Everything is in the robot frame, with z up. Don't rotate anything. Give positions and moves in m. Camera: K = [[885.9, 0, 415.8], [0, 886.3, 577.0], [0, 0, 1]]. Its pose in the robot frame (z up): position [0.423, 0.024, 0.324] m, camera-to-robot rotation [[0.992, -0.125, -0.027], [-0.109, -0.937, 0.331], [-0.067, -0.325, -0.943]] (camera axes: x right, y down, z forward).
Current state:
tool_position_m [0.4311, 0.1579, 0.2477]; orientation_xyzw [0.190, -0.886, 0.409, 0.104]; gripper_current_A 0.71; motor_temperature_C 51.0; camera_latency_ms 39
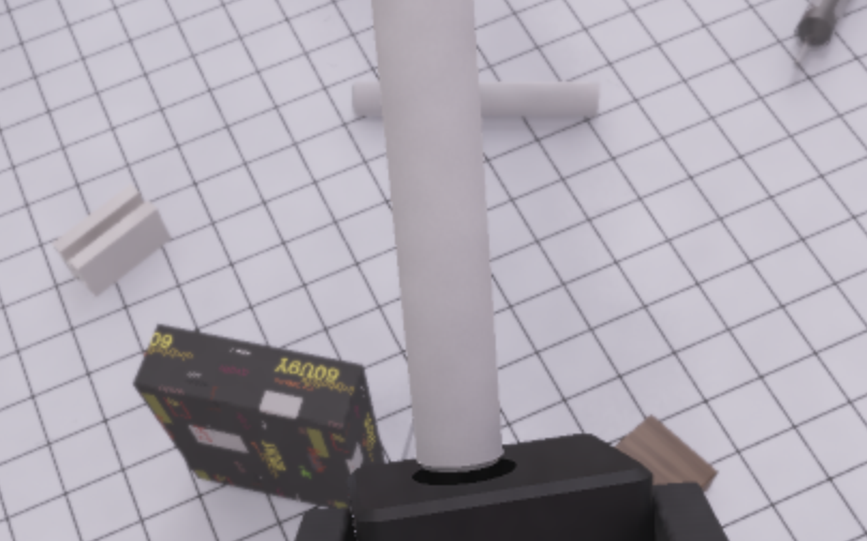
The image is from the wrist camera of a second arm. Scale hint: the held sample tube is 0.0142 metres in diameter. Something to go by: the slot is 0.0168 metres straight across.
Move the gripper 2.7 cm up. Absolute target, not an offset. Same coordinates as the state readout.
[0.4311, 0.1579, 0.2747]
